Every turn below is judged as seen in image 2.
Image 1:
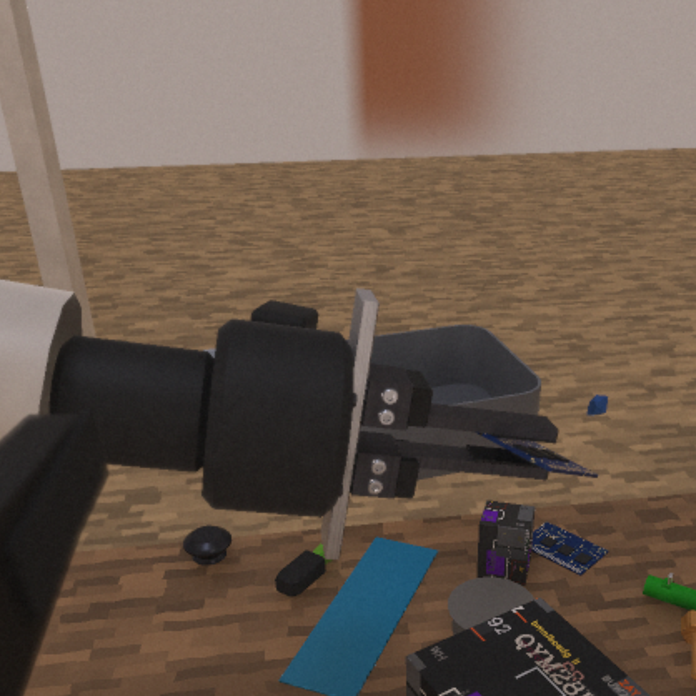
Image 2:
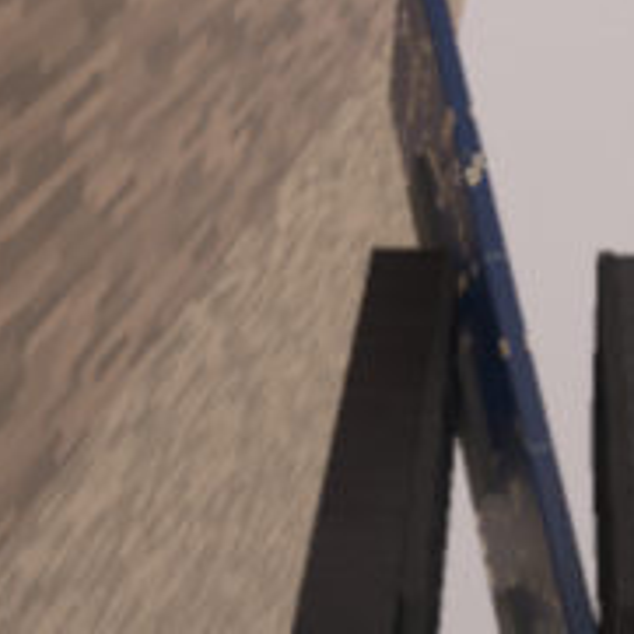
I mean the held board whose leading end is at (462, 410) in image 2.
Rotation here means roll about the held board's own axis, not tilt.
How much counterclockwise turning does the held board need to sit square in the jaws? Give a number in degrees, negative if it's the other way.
-16
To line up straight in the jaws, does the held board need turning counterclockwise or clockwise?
clockwise
